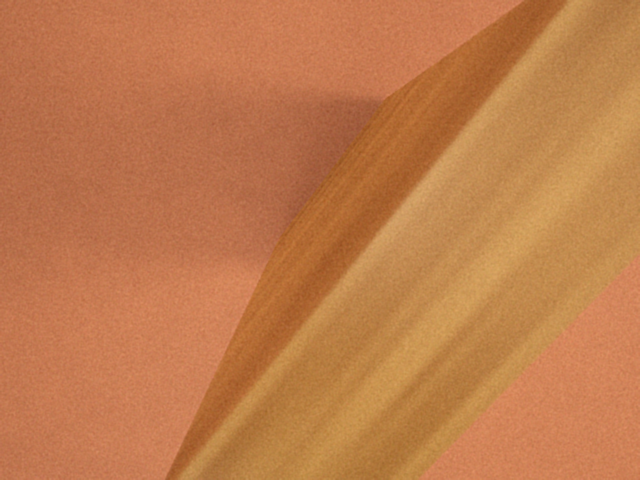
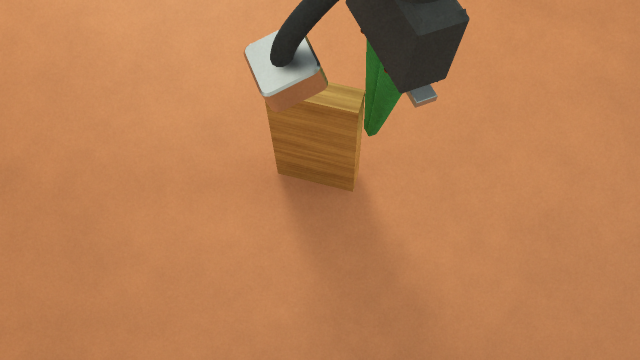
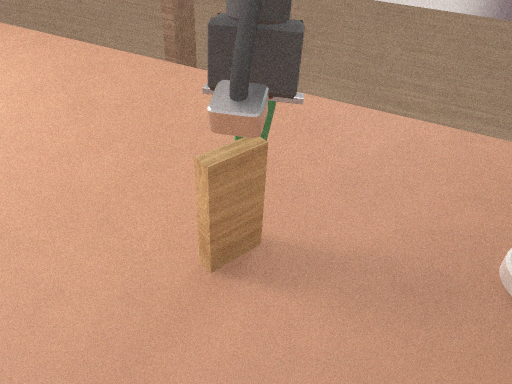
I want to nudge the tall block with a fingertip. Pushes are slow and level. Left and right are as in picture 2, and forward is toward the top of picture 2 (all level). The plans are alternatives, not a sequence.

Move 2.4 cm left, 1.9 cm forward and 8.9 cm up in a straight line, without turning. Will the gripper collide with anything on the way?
No.

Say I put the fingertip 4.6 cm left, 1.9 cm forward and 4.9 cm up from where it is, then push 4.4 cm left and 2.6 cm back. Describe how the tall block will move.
It starts to tip over.

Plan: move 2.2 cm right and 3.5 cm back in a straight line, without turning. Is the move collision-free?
Yes.
